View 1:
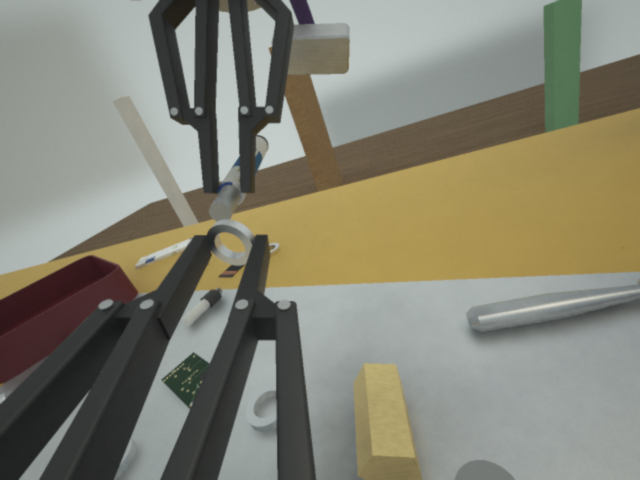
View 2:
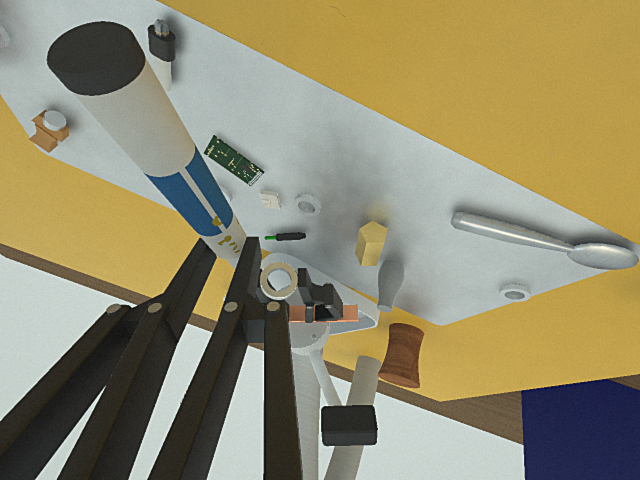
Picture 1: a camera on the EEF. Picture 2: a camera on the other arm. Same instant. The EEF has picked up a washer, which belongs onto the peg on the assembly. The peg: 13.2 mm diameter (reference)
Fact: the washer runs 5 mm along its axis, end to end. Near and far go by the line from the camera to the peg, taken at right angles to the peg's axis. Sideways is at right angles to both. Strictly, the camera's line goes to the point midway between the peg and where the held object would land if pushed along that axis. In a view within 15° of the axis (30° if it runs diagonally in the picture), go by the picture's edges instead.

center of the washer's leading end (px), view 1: (234, 240)
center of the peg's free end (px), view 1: (220, 213)
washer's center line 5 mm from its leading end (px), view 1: (229, 245)
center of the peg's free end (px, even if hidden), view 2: (243, 261)
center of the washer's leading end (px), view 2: (279, 279)
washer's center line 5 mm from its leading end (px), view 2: (278, 281)
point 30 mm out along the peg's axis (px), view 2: (254, 277)
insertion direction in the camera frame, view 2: [-0.03, -0.42, -0.91]
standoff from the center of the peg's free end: 29.8 mm
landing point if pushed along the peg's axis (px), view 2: (271, 263)
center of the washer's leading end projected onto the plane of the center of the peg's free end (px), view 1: (247, 210)

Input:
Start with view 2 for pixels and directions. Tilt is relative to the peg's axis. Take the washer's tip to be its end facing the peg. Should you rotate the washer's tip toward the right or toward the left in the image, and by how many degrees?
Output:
Toward the left, 10°

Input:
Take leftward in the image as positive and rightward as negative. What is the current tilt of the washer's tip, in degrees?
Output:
-10°

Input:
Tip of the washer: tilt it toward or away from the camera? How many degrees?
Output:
Away, 7°

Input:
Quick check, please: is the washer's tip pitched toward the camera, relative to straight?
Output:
Yes

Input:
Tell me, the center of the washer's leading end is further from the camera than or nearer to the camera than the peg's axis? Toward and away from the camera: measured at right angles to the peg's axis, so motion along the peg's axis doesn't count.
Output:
nearer

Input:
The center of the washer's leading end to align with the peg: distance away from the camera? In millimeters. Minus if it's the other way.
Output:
10.1

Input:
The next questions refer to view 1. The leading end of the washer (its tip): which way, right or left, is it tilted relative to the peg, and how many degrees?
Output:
Right, 10°

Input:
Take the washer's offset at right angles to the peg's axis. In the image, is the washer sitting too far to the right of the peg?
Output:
Yes

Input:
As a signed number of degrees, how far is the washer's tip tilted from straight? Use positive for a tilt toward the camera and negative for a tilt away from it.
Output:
+7°

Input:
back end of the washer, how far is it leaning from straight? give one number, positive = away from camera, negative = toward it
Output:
+7°
